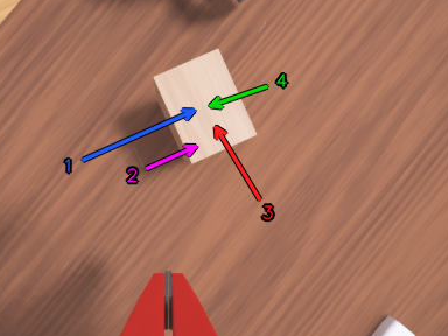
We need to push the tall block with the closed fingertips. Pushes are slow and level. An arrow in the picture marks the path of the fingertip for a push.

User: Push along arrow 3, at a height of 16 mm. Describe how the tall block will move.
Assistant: It slides, and turns counterclockwise by about 15° (seen from above).
